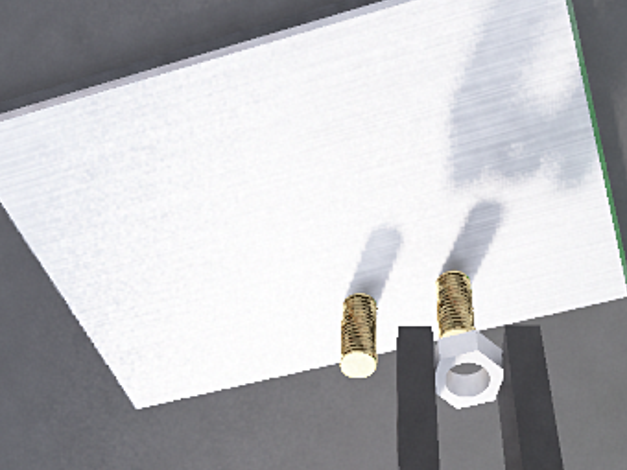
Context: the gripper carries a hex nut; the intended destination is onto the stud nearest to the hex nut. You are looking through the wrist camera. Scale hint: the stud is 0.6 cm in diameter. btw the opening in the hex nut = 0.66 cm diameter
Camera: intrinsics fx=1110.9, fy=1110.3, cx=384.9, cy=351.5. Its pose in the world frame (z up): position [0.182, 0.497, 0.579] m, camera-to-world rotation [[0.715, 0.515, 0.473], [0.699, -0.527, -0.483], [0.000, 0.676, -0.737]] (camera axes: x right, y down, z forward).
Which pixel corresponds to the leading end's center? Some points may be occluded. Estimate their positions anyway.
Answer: (465, 357)
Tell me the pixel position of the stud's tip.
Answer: (457, 343)
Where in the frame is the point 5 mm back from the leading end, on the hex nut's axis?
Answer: (467, 379)
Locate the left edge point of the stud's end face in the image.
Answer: (438, 344)
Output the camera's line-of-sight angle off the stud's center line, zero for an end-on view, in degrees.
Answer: 42
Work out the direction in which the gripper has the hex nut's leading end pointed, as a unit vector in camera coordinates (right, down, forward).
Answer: [0.00, -0.62, 0.78]
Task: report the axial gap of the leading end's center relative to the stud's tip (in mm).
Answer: 6.3
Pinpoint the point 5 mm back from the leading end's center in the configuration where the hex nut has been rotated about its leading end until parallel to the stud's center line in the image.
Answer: (467, 381)
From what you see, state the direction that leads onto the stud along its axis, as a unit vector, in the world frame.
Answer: [0.00, 0.00, -1.00]
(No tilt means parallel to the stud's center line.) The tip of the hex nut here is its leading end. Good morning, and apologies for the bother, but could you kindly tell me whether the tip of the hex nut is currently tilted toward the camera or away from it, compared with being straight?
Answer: Away
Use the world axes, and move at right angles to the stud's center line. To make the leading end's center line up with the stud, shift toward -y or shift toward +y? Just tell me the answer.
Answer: -y
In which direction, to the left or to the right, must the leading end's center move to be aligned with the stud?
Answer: Left
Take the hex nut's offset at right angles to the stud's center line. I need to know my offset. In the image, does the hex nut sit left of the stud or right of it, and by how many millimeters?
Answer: Right of it, 1.1 mm
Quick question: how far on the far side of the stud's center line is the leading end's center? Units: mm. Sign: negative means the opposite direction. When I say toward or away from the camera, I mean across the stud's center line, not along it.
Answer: -2.6
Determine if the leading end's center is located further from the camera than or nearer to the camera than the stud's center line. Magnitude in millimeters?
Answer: 2.6 mm nearer
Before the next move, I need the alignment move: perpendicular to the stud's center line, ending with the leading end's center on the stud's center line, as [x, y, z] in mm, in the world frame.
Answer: [1.3, -2.5, 0.0]
